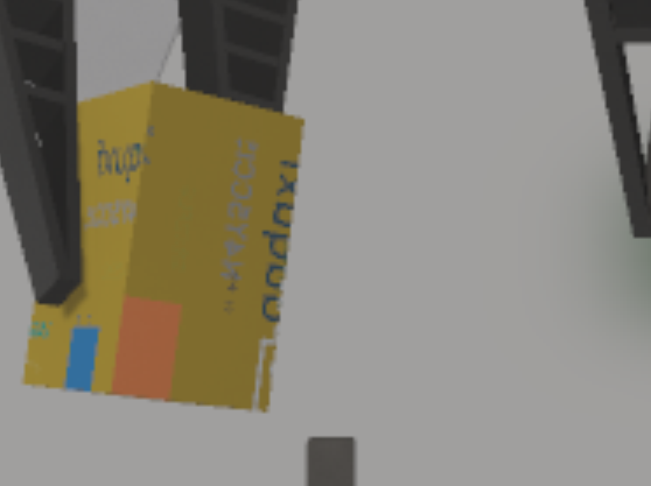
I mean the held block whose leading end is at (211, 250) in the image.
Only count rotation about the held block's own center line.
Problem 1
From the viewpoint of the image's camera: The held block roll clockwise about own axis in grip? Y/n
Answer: no
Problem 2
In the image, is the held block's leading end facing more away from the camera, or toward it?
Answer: toward
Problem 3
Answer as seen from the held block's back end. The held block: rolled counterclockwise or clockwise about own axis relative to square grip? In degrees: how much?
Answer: clockwise, 2°
